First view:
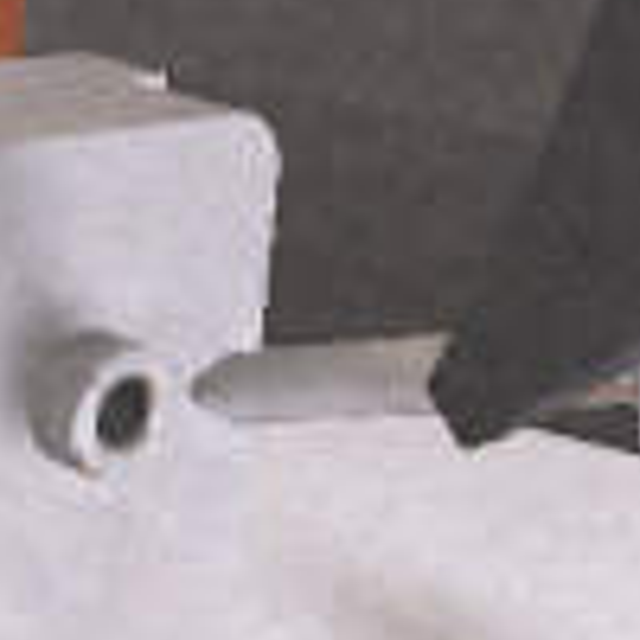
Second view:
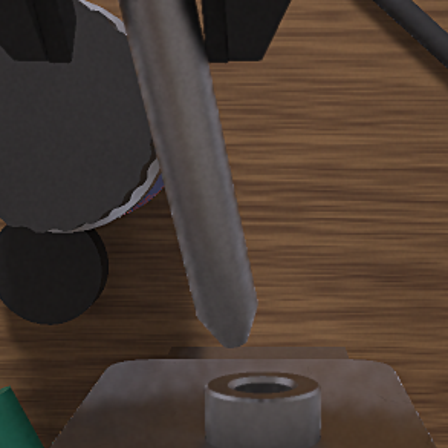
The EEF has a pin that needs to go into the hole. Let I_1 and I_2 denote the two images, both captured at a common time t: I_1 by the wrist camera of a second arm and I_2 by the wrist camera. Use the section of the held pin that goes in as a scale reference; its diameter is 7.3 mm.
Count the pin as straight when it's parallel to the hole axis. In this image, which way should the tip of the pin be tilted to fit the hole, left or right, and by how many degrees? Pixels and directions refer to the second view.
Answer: Left, 10 degrees
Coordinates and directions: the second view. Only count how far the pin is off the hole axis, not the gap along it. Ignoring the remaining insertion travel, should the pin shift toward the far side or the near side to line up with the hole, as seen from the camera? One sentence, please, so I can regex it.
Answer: It should shift toward the far side.
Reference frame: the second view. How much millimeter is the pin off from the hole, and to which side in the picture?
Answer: 3.4 mm to the left
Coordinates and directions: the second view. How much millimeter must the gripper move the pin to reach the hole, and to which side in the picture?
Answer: 3.4 mm to the right
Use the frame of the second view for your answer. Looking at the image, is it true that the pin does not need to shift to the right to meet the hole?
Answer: No
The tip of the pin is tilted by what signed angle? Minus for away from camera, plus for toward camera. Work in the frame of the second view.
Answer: -18°
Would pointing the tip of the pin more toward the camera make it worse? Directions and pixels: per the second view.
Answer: No
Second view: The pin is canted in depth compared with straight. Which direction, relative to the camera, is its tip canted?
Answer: Away from the camera
